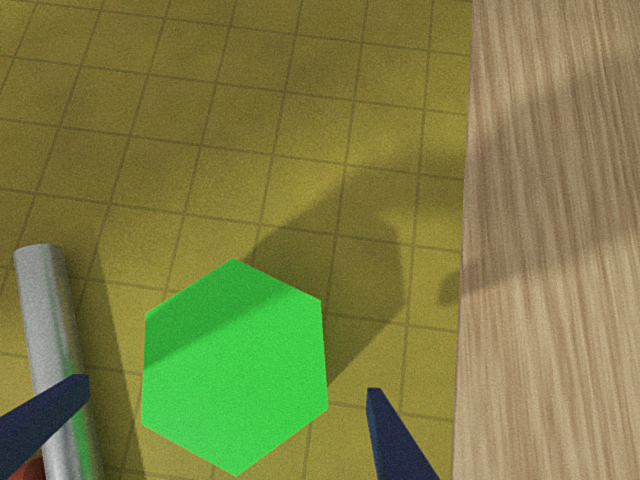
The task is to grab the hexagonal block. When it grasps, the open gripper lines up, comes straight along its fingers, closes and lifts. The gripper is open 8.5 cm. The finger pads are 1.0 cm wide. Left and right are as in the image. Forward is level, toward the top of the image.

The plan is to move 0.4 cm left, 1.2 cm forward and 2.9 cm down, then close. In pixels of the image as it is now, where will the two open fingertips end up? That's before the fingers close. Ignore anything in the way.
(127, 342) and (345, 352)

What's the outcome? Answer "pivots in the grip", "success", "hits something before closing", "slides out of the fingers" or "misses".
success

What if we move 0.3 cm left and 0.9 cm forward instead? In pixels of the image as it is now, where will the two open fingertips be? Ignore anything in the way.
(85, 355) and (356, 367)

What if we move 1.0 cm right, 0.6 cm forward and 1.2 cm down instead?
(142, 361) and (390, 372)

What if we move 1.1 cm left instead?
(53, 386) and (330, 398)

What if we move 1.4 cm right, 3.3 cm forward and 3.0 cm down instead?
(179, 290) and (387, 299)
